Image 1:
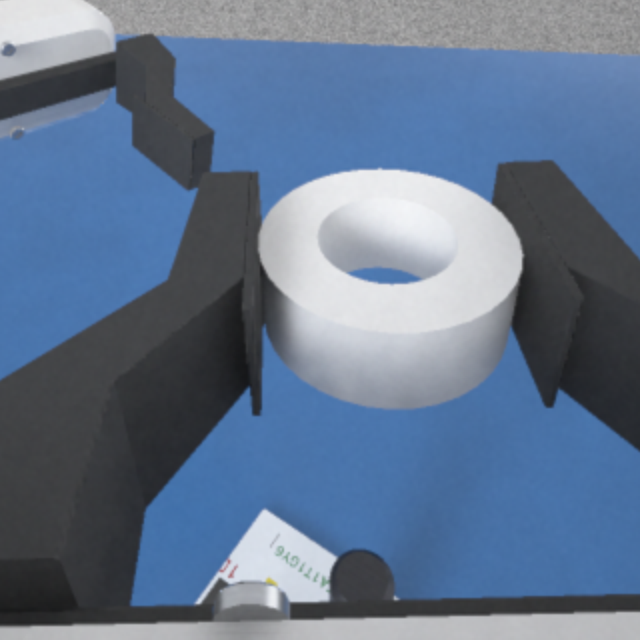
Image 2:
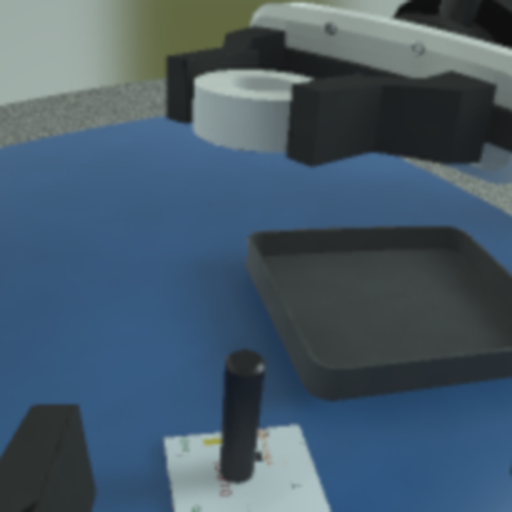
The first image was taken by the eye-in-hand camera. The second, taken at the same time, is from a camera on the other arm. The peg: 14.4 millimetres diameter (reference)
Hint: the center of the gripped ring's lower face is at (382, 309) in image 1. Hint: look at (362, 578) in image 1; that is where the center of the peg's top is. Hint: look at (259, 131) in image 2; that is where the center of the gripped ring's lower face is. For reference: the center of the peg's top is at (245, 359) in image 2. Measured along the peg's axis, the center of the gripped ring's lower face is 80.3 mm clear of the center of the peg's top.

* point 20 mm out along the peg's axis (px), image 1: (364, 527)
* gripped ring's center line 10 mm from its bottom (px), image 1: (385, 259)
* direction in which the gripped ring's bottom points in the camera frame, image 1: [0.04, 0.86, 0.51]
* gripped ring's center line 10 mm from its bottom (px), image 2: (262, 97)
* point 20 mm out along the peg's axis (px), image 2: (249, 311)
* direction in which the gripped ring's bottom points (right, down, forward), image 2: [-0.04, 0.75, 0.66]
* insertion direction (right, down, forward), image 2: [-0.04, 0.75, 0.66]
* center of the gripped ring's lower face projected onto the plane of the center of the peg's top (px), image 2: (243, 357)
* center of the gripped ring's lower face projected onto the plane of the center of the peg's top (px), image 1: (366, 580)

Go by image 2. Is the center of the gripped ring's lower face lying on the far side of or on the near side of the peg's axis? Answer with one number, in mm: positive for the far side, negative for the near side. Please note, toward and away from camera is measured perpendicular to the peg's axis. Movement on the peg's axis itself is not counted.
0.9

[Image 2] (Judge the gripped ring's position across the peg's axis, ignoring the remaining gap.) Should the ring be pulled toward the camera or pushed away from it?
pulled

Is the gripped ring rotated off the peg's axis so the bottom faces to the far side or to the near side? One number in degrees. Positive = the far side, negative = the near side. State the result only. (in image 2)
0

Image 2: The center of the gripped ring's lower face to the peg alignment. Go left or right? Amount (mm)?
0.6 mm right
